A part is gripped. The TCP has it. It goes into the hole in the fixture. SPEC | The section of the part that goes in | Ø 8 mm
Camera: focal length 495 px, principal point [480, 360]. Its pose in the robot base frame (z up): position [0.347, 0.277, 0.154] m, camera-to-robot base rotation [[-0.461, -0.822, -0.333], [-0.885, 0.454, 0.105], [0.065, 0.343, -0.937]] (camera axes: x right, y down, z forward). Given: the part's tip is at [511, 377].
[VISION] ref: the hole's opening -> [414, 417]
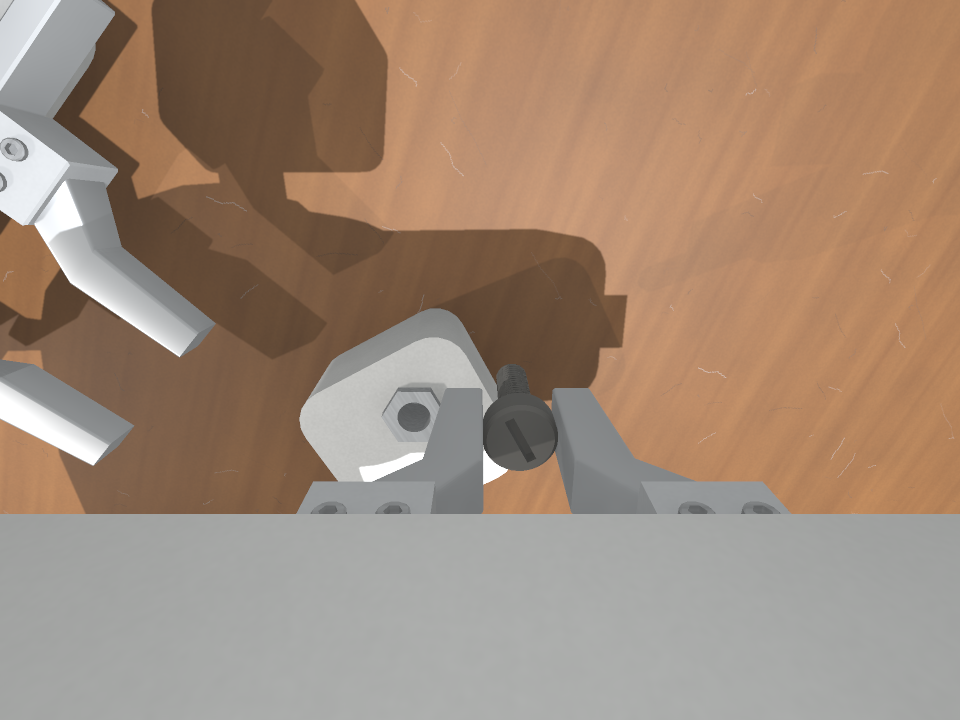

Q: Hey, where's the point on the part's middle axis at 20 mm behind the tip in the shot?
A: [516, 413]
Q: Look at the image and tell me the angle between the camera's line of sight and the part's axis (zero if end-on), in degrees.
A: 24
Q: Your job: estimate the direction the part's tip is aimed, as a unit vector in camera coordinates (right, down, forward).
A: [0.00, -0.37, 0.93]
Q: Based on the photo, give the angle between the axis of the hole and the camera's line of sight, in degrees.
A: 27
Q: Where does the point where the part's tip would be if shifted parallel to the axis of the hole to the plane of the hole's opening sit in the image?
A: [509, 373]
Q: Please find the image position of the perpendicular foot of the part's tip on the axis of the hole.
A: [413, 422]
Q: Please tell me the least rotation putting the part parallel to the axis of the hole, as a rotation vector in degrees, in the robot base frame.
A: [4, 0, 0]
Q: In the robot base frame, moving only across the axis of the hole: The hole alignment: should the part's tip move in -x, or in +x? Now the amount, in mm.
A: 1 mm +x
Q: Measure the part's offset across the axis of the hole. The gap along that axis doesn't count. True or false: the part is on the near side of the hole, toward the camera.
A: True
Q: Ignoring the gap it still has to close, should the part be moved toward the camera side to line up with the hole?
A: No
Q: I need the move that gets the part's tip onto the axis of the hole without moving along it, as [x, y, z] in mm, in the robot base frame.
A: [1.1, 28.4, 0.0]
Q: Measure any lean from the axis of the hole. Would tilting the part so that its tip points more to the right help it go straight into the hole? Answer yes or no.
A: no
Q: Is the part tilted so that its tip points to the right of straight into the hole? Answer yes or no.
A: yes
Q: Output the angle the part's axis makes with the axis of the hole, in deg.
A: 4
